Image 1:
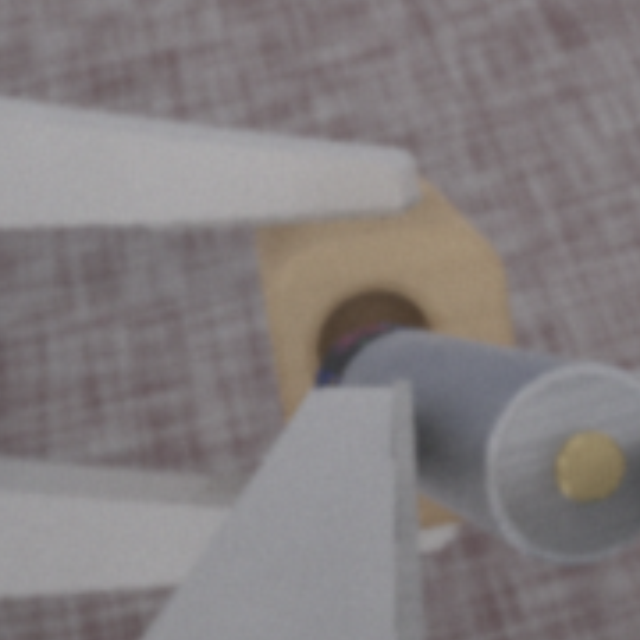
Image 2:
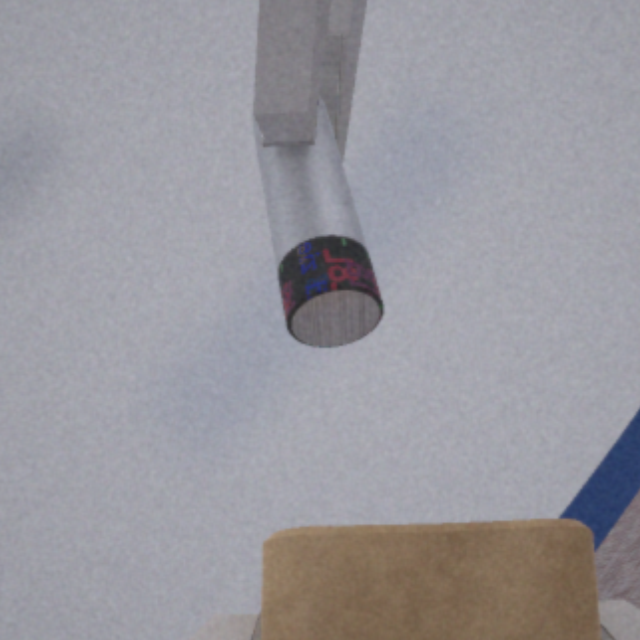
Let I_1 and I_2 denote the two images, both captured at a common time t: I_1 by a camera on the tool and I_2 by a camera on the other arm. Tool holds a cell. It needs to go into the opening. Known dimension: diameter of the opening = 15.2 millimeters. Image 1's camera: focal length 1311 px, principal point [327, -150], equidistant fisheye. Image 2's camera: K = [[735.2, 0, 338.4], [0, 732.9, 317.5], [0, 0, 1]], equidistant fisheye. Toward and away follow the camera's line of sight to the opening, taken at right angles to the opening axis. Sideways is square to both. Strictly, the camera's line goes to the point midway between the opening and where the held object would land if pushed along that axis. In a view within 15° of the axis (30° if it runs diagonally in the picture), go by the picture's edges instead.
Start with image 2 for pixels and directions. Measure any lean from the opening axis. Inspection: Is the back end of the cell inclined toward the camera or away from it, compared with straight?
The back end is inclined 10° away from the camera.
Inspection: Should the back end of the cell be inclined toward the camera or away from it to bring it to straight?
The back end should be inclined 10° toward the camera.
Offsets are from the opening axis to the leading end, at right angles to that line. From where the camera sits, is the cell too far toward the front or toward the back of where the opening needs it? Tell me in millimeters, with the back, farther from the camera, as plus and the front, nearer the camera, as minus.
-3.1 mm
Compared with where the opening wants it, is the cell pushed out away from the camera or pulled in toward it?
Pulled in
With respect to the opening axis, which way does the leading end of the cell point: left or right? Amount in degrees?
10° right
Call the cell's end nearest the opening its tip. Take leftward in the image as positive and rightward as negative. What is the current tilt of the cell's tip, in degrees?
-10°
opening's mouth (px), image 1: [377, 349]
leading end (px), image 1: [380, 391]
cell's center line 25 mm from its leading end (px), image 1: [461, 422]
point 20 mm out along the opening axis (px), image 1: [400, 399]
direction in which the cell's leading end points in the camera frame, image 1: [-0.24, 0.28, 0.93]
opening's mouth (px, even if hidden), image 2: [378, 541]
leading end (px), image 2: [335, 319]
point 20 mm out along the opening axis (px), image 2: [375, 401]
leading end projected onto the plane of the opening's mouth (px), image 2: [336, 538]
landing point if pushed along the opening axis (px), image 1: [348, 313]
